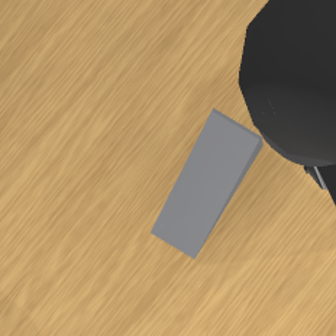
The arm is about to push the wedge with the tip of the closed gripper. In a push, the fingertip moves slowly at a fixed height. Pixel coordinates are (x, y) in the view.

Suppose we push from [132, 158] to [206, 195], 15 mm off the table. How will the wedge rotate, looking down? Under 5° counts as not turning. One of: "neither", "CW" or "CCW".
CCW
